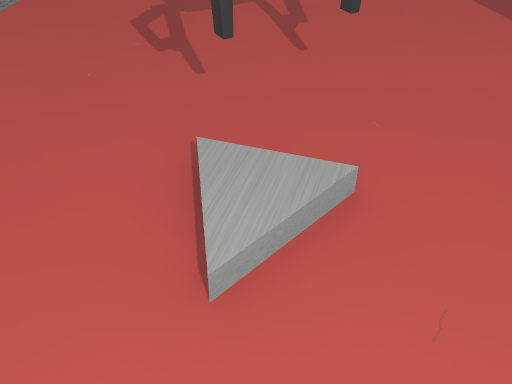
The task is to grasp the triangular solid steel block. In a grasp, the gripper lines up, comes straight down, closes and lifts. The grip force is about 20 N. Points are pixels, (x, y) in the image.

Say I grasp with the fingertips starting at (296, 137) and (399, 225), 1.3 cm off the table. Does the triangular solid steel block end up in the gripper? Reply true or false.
false
